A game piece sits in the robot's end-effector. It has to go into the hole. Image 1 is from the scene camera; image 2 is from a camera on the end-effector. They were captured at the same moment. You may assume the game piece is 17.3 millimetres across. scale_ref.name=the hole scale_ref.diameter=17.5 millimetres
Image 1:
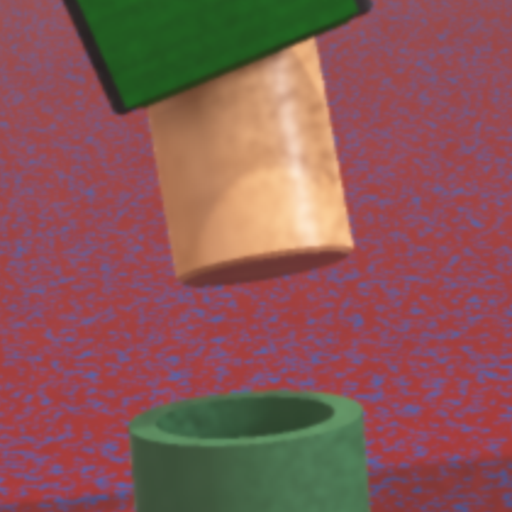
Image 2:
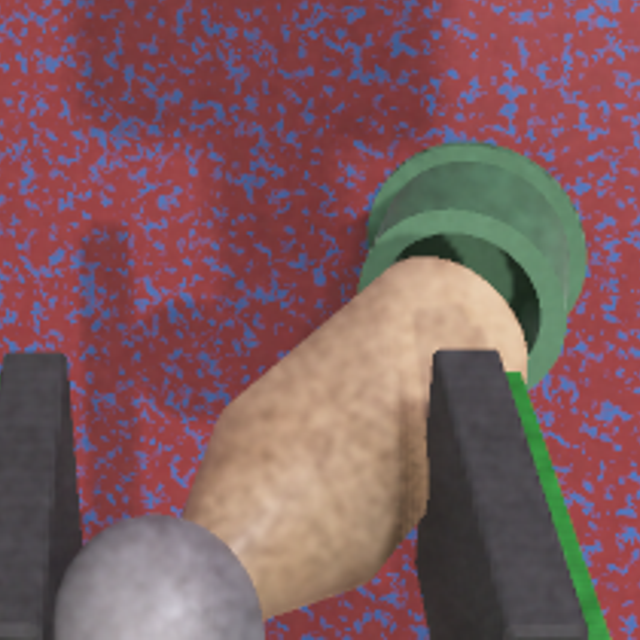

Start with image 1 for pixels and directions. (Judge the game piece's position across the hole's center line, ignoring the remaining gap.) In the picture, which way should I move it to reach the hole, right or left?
left

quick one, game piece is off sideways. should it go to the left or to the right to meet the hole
to the left

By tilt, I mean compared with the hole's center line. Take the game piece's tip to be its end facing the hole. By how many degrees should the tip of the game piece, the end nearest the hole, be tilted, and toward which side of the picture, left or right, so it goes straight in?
6° to the left

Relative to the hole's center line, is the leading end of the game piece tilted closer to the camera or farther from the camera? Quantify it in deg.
Closer, 18 degrees

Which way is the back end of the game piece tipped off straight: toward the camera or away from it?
The back end is tipped away from the camera.
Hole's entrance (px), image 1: [245, 417]
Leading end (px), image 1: [265, 269]
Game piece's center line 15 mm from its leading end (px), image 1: [238, 119]
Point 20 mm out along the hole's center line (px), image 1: [229, 215]
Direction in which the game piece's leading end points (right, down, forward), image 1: [0.16, 0.98, -0.14]
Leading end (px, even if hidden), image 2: [446, 336]
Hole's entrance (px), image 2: [459, 307]
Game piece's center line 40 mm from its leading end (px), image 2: [231, 557]
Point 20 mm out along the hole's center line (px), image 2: [439, 390]
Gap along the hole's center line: 14.4 mm
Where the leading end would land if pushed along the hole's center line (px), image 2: [460, 281]
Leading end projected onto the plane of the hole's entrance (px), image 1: [276, 414]
